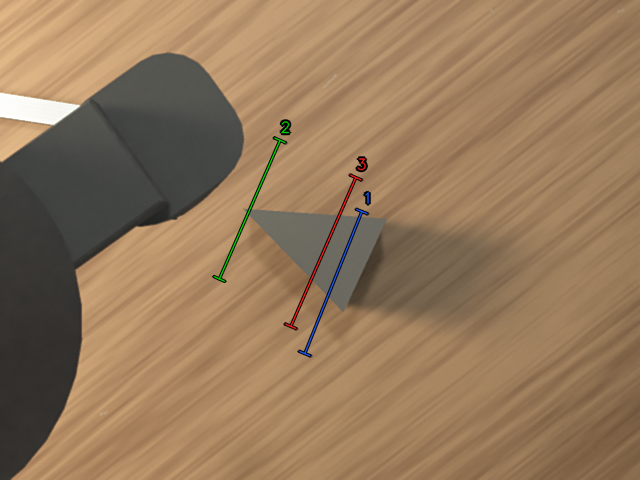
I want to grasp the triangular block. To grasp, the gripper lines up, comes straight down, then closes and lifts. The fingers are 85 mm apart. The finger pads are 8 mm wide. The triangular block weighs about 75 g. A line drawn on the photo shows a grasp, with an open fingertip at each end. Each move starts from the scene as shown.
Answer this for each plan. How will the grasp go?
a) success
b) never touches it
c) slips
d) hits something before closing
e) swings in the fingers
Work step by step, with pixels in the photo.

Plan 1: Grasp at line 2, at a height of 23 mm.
Open fingertips: (219, 278) and (279, 140)
Way in: clear.
The fingers overlap it by 19 mm from their tips.
Width at the pads: 3 mm
Once gripped, the pads press on it about 20° from head-on.
Weight: about 75 g
Center of mass: (324, 246), 45 mm horizontally from the middle of where it's gripped
The pads can hold that.
Answer: a

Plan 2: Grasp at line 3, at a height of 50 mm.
Open fingertips: (290, 326) and (355, 177)
Way in: clear.
Between the pads: nothing. They close 8 mm short of it.
Answer: b
